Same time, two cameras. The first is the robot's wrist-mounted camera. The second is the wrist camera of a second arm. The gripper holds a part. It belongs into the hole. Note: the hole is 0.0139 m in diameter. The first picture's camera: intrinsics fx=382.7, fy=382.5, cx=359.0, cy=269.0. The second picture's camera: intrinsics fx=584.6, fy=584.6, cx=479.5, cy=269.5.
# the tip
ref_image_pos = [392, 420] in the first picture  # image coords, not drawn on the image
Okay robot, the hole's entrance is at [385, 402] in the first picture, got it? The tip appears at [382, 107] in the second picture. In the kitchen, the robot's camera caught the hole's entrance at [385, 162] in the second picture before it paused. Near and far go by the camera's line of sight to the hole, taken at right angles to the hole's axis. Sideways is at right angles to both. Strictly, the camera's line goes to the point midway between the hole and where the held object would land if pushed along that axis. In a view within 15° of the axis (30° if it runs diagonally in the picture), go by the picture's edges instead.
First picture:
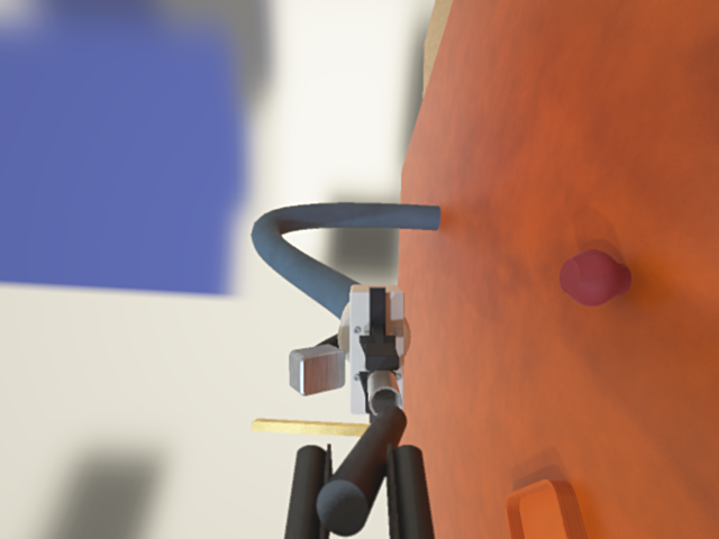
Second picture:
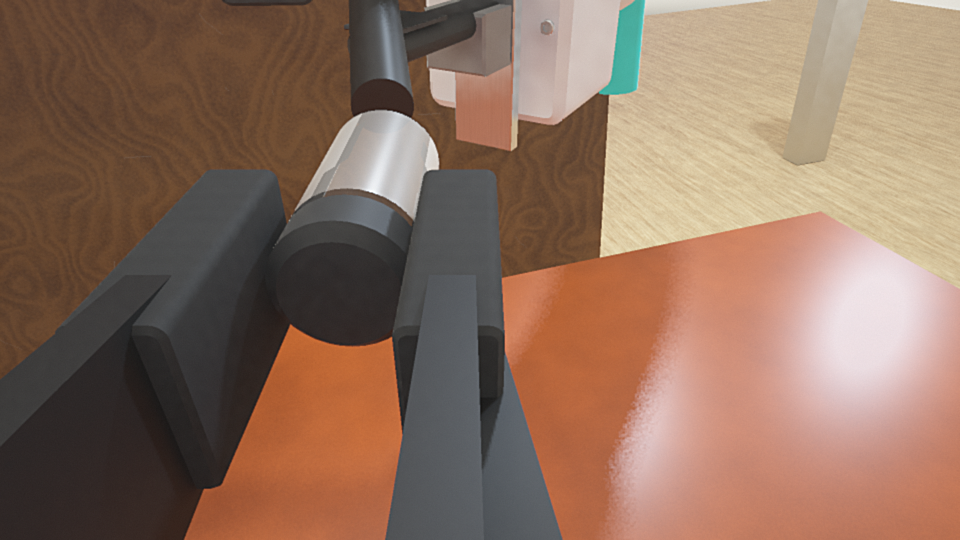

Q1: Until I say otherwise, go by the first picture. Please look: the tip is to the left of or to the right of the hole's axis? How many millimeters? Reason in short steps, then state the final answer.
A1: Tip at [392, 420], hole at [385, 402]
Gap along the axis ≈ 29.1 mm
Pushed straight in, it lands at [387, 393]
Its miss has a component of 3.1 px to the right
Scale that way ≈ 2.05 px/mm
Offset = 3.1 / 2.05 = 1.5 mm
=> 1.5 mm right
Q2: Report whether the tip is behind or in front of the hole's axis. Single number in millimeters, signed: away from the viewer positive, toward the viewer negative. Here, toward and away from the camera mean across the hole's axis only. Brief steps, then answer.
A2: The first picture: tip at [392, 420], hole at [385, 402]
The second picture: tip at [382, 107], hole at [385, 162]
Let g be the gap along the axis, d the offset away from the first picture's camera, and s the offset to the right in the first picture
s ≈ 1.5 mm
In the first picture it looks 7.2 mm out along the axis: 0.39 g + 0.92 d - 0.01 s = 7.2
In the second picture it looks -4.0 mm across the axis (right is positive): 0.98 d + 0.21 s = -4.0
Solving: g = 28.9 mm, d = -4.4 mm
=> -4.4
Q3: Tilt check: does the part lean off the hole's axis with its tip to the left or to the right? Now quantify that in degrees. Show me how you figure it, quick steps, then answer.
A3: Tip at [392, 420]
50 mm back along its center line: [364, 469]
If it were straight, that would be at [407, 500]
The difference has a component of 37.0 px to the left
At about 3.52 px/mm, that's 37.0 / 3.52 = 10.5 mm
Its back end leans asin(10.5 / 50) = 12° that way, so its tip points to the right
=> 12° right
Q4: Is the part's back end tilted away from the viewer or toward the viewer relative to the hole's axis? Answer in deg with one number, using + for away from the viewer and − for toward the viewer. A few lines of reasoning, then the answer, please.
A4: Tip at [392, 420]
50 mm back along its center line: [364, 469]
If it were straight, that would be at [407, 500]
The difference has a component of 33.7 px toward the viewer
At about 3.4 px/mm, that's 33.7 / 3.4 = 9.9 mm
Its back end leans asin(9.9 / 50) = 11° that way, so its tip points away from the viewer
=> -11
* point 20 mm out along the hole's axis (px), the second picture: [400, 118]
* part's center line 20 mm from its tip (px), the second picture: [378, 57]
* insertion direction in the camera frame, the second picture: [0.00, 0.55, -0.83]
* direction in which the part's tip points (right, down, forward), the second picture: [0.16, 0.73, -0.67]
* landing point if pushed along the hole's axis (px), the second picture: [356, 166]
